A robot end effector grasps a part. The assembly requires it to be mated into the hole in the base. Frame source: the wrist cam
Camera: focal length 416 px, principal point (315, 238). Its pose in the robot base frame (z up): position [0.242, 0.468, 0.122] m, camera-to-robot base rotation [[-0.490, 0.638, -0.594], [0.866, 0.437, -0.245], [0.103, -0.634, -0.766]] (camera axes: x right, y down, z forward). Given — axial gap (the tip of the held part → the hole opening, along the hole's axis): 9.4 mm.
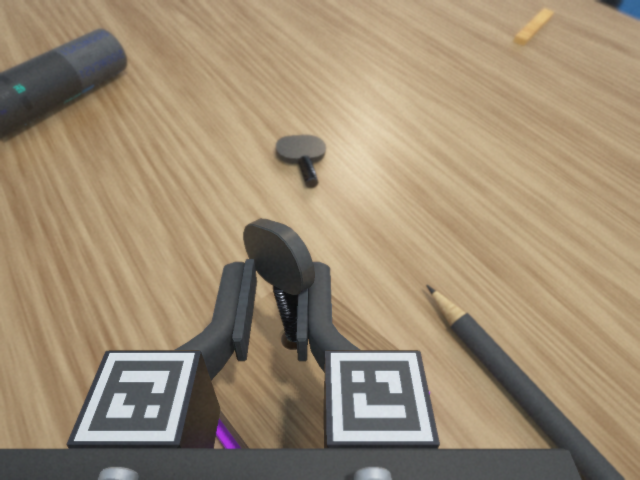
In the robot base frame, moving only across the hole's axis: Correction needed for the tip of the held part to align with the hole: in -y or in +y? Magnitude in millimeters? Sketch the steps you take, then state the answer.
Move right ≈ -1.2 mm, along [-0.59, 0.80, 0.11]
Move away from the camera ≈ 5.9 mm, along [-0.81, -0.57, -0.15]
y: -1.2 × 0.8 + 5.9 × -0.57 = -4.3 mm
=> -y, 4.3 mm
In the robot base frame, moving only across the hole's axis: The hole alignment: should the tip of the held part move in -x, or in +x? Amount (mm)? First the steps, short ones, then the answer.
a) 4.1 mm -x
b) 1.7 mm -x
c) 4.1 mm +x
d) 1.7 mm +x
Move right ≈ -1.2 mm, along [-0.59, 0.80, 0.11]
Move away from the camera ≈ 5.9 mm, along [-0.81, -0.57, -0.15]
x: -1.2 × -0.59 + 5.9 × -0.81 = -4.1 mm
=> a
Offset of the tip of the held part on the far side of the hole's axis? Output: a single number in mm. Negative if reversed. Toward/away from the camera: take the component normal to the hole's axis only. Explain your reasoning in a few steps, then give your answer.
Tip at (297, 335), hole at (293, 337)
Gap along the axis ≈ 9.4 mm
Pushed straight in, it lands at (299, 355)
Its miss has a component of 18.7 px toward the camera
Scale that way ≈ 3.18 px/mm
Offset = 18.7 / 3.18 = 5.9 mm
=> -5.9
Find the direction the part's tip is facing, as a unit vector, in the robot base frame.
[0.23, 0.46, -0.86]
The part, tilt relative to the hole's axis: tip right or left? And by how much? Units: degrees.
Right, 8 deg
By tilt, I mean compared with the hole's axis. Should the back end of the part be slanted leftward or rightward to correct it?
It should be slanted rightward.
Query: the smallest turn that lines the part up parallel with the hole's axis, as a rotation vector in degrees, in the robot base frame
[-18, 10, 1]
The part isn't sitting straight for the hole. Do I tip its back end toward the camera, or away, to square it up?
Toward
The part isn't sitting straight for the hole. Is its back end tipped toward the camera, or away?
Away
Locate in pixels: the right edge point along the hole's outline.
(306, 336)
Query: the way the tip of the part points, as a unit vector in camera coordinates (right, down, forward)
[0.20, 0.89, 0.41]
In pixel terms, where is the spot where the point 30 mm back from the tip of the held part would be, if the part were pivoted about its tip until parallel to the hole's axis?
(289, 248)
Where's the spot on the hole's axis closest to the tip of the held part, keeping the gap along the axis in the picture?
(291, 316)
